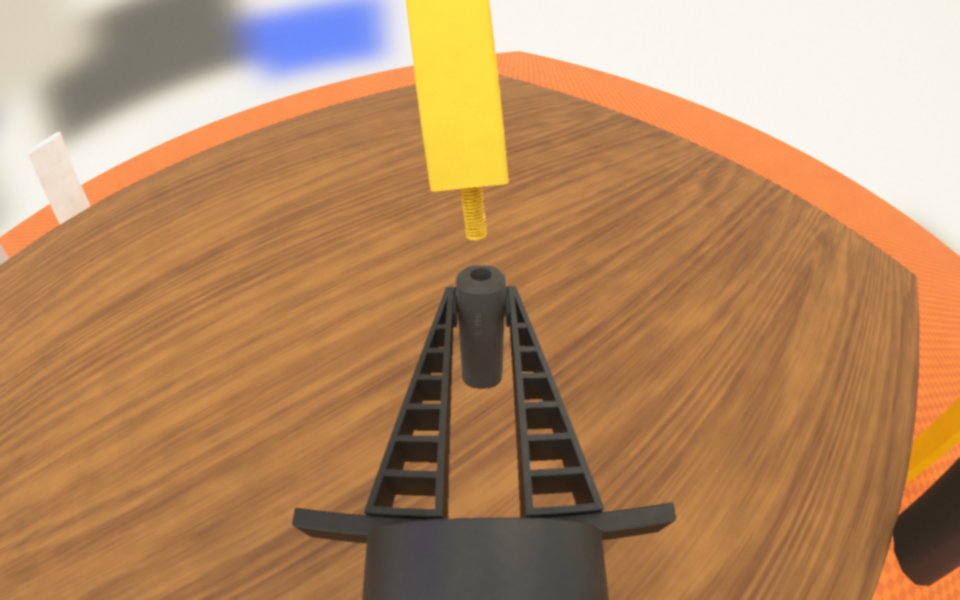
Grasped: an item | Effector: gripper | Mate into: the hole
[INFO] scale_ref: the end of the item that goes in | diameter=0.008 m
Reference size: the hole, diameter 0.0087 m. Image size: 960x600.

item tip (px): (476, 236)
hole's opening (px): (480, 274)
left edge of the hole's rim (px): (469, 274)
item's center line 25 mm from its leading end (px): (469, 171)
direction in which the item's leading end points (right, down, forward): [0.10, 0.85, 0.52]
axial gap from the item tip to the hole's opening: 16.1 mm
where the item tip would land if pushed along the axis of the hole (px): (477, 271)

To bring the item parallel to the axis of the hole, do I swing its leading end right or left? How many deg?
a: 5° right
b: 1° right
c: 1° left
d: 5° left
d

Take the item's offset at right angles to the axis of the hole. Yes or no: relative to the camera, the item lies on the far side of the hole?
Yes

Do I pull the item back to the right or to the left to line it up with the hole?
right

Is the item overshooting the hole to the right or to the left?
left

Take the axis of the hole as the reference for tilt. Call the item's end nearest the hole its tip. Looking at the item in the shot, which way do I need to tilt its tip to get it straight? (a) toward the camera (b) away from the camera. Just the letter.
b
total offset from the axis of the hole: 2.2 mm
